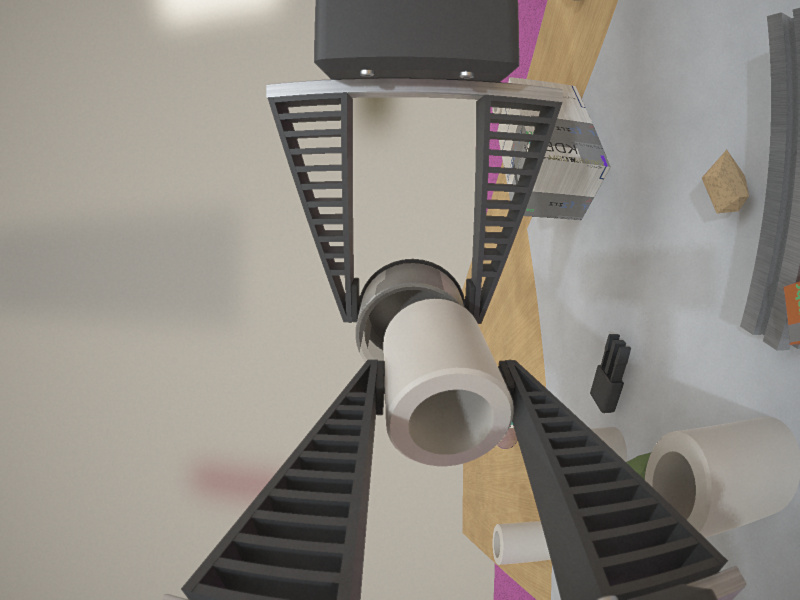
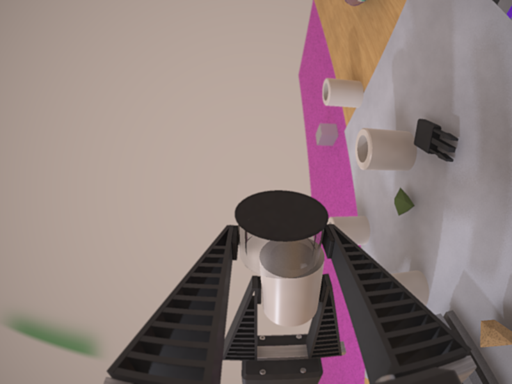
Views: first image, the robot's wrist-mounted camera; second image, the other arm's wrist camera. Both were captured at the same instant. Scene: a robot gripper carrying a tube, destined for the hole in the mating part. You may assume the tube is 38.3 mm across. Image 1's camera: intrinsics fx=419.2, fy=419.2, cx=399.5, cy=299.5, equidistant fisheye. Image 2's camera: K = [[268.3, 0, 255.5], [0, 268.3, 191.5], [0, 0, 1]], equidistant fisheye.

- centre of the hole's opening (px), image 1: [412, 337]
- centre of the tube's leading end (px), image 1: [432, 343]
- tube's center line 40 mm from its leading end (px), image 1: [447, 407]
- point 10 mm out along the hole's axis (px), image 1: [413, 349]
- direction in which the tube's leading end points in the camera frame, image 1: [-0.05, -0.40, 0.92]
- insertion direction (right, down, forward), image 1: [0.01, -0.38, 0.92]
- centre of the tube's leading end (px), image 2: [292, 254]
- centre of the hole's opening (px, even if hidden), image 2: [279, 250]
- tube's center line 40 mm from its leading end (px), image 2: [290, 298]
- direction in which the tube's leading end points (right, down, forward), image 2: [-0.06, -0.88, -0.47]
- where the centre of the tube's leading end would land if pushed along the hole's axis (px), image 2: [292, 249]
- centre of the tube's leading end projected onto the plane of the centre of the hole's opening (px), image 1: [432, 339]
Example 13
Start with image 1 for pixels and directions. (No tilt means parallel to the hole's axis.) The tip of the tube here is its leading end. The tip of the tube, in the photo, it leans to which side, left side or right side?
left
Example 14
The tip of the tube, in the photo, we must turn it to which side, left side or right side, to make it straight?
right
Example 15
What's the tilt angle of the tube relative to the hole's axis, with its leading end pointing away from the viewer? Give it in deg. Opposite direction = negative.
-1
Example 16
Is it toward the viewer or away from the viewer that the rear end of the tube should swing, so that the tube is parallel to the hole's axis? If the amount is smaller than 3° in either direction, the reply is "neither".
neither
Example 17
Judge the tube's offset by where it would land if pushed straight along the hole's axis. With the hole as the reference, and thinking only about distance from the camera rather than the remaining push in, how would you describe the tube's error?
Further from the camera than the target
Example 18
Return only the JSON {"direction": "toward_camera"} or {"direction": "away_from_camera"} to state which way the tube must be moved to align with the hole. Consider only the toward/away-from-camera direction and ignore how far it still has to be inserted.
{"direction": "toward_camera"}
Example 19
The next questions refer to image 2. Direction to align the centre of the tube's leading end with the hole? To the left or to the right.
left
